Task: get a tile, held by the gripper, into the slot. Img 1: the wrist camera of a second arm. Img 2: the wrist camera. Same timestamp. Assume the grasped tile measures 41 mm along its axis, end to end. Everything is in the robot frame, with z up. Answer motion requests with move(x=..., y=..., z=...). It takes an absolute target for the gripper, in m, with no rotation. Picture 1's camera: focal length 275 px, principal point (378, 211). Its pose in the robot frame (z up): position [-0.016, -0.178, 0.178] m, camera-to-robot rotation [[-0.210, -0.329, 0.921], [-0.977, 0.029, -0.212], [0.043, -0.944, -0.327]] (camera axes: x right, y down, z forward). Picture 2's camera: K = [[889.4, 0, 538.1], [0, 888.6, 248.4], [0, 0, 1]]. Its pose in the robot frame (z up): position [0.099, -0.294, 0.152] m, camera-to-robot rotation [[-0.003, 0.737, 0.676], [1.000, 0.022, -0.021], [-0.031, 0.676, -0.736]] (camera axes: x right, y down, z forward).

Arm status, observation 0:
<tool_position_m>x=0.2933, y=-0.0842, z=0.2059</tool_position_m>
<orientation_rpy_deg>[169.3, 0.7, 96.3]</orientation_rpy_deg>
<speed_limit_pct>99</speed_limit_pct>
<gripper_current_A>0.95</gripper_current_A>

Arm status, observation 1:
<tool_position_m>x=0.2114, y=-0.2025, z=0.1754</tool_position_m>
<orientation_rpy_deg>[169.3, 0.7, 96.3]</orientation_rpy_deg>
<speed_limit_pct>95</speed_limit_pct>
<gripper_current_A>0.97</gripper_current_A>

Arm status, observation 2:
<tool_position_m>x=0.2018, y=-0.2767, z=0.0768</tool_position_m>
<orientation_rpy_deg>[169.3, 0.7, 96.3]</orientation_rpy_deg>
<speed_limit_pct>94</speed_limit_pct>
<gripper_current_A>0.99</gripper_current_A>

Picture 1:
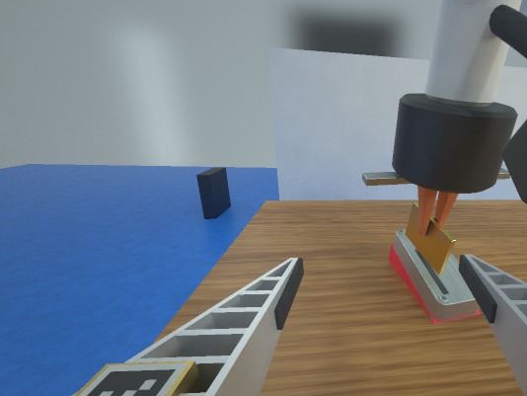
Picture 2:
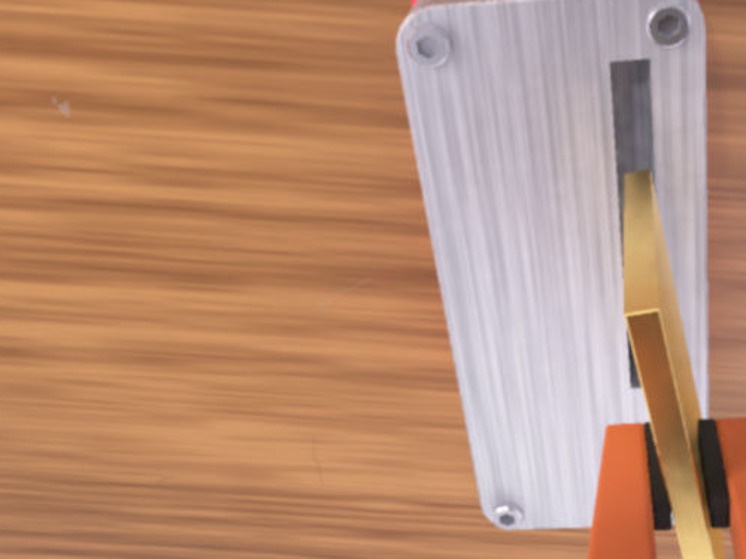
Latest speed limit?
94%
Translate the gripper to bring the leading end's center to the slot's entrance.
move(x=0.1918, y=-0.2824, z=0.0642)
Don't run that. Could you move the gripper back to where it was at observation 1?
move(x=0.2114, y=-0.2025, z=0.1754)
